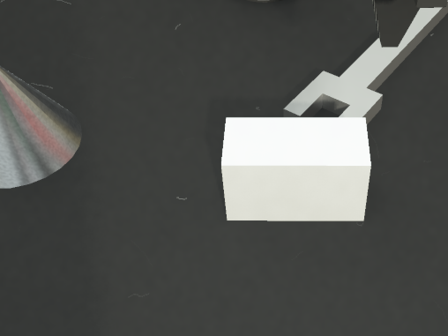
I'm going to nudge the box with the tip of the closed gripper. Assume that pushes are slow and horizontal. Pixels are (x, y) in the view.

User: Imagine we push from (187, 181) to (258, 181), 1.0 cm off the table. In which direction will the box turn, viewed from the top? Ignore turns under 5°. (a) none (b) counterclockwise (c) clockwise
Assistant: a
